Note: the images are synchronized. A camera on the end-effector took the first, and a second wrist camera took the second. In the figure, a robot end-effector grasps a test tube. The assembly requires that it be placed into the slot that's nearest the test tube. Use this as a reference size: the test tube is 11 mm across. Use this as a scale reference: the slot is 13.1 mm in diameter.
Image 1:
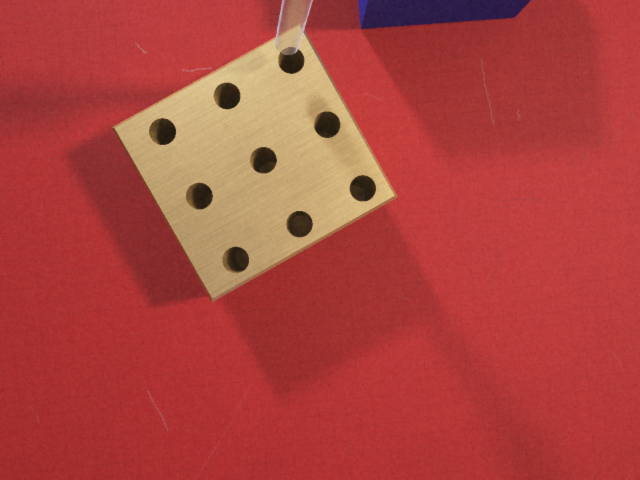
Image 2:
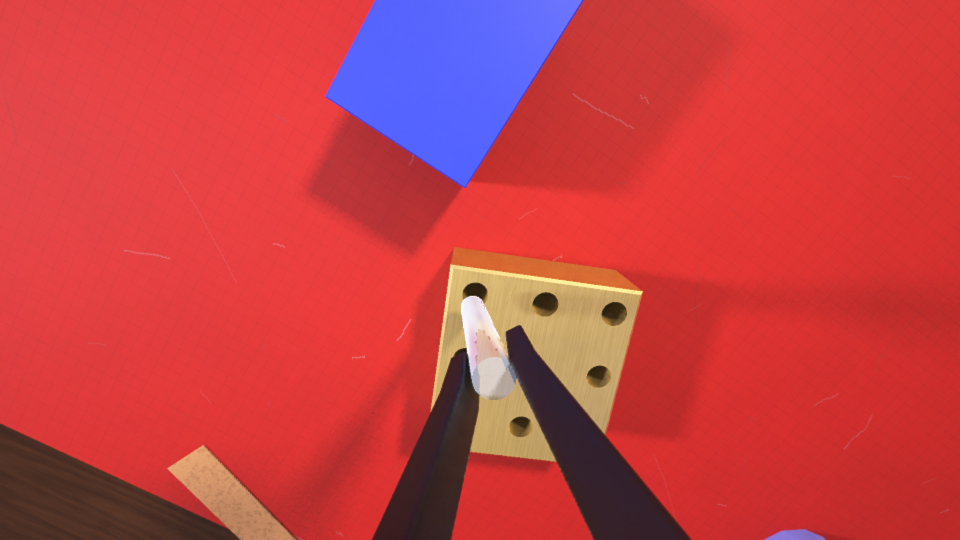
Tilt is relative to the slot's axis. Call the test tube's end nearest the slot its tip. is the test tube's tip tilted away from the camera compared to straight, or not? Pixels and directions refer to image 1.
no
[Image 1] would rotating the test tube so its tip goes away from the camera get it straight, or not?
yes
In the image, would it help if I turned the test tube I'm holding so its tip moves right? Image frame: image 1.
Yes
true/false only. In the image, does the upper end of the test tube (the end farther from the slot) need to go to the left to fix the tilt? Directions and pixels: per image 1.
true
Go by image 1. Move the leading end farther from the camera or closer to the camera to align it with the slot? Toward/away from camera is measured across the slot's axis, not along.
closer
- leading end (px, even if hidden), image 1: (287, 44)
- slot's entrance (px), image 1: (291, 60)
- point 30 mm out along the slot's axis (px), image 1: (288, 31)
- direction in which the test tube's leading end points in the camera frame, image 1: [-0.19, 0.04, 0.98]
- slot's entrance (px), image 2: (475, 294)
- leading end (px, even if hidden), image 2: (472, 307)
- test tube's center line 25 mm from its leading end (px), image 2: (476, 319)
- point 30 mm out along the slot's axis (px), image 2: (475, 316)
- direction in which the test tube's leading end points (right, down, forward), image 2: [-0.08, -0.10, 0.99]
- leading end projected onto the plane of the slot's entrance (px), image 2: (472, 296)
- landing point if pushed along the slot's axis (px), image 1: (288, 58)
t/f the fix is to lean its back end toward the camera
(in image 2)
false
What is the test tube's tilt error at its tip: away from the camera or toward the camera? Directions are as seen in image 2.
The tip is off by 9° away from the camera.
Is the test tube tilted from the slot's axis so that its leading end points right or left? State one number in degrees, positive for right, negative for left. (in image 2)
-3
